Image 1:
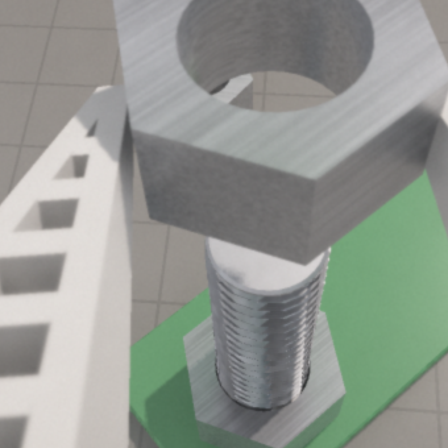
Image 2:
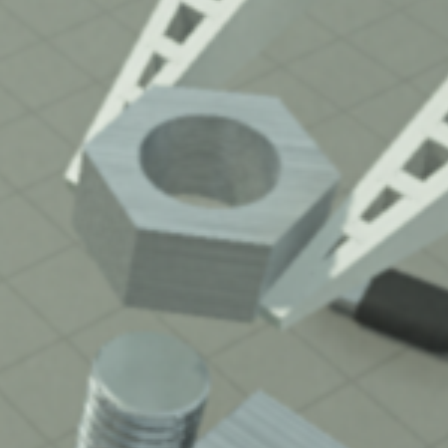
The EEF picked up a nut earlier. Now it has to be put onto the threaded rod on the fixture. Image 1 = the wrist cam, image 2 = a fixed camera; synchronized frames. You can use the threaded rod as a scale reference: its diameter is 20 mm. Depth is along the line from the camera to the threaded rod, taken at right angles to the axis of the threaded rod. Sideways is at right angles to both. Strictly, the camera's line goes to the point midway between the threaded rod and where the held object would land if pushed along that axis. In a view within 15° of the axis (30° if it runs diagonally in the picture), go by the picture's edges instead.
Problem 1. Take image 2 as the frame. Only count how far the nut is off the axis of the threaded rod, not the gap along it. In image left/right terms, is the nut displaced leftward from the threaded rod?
No
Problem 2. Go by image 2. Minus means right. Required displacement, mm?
1 mm
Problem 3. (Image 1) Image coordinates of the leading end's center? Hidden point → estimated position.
(271, 135)
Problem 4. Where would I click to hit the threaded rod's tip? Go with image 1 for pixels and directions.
(267, 236)
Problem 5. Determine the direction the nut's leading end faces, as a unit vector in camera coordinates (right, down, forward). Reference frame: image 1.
[0.04, 0.54, 0.84]
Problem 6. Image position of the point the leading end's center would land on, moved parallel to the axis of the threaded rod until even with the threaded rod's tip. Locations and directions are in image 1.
(266, 248)
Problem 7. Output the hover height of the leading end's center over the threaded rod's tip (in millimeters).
30 mm
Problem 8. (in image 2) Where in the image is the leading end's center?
(191, 240)
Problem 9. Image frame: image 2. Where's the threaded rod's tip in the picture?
(152, 371)
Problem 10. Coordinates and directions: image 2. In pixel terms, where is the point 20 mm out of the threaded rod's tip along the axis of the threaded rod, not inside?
(171, 288)
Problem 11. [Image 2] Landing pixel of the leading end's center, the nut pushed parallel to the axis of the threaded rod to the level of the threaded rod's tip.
(161, 365)
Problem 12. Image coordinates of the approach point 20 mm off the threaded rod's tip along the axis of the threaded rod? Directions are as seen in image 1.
(270, 164)
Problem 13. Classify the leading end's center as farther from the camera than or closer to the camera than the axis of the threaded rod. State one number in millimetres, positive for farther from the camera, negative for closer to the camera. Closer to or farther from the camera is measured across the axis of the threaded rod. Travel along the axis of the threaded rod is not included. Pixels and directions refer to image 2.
2
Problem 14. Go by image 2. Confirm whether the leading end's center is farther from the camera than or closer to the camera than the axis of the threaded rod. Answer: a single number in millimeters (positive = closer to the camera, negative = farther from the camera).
-2
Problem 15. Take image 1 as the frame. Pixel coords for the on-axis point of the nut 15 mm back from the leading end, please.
(273, 48)
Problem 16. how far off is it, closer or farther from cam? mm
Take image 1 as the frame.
closer, 2 mm
